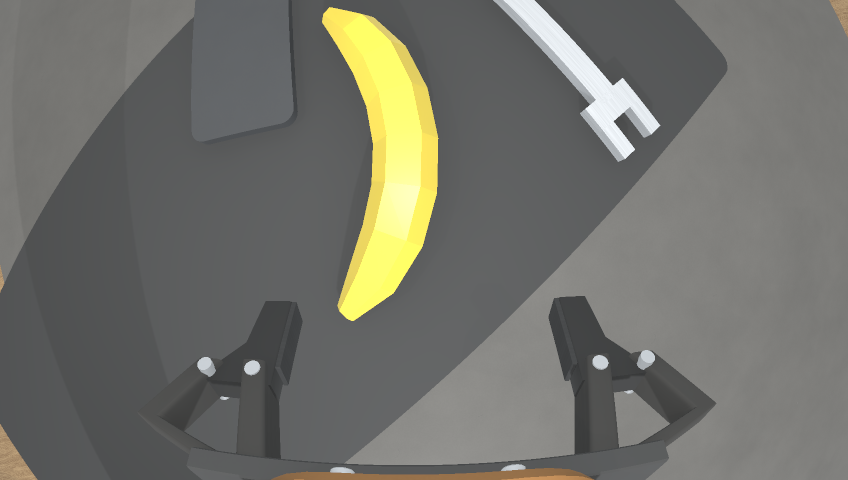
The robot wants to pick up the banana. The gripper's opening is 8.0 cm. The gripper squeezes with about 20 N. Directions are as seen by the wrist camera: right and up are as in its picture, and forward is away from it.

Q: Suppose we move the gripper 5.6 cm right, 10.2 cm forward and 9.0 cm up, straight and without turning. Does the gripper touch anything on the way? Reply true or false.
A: true

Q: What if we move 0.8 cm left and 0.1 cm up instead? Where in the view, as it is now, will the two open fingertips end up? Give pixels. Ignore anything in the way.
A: [276, 307] and [526, 305]

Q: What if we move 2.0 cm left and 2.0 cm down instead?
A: [246, 365] and [487, 368]

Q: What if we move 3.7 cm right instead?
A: [415, 313] and [649, 302]

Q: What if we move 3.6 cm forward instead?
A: [325, 296] and [524, 293]
